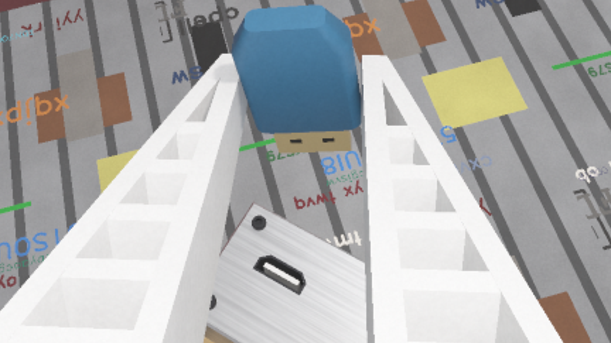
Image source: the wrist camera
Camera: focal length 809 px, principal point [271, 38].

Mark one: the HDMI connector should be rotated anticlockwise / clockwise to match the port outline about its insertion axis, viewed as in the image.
clockwise
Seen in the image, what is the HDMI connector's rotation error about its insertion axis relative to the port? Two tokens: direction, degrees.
anticlockwise 28
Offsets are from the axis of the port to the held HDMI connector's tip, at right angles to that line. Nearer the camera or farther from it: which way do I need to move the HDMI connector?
Farther from it.
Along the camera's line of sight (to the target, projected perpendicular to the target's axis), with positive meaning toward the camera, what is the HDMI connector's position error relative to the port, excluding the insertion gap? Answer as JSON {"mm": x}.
{"mm": 5.9}
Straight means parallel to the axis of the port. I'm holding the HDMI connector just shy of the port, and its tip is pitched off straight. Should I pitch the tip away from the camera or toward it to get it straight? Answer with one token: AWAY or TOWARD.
AWAY
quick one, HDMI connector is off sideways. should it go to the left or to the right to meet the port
to the left
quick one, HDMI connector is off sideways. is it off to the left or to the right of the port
to the right
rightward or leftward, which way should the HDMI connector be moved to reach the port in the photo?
leftward
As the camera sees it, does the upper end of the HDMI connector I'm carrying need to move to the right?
Yes
